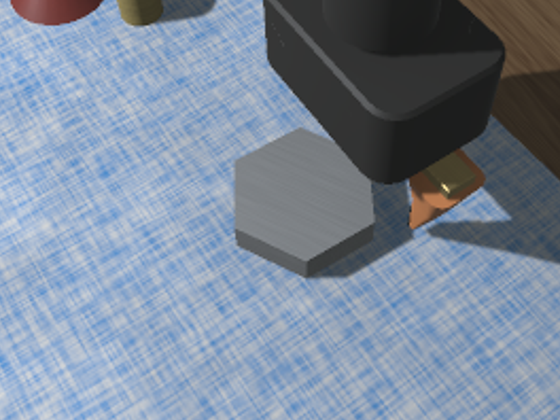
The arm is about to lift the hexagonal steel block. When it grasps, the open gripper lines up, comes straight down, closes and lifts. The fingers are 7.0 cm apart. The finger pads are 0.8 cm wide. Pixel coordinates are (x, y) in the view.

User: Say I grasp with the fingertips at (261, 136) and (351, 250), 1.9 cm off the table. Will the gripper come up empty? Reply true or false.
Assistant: true
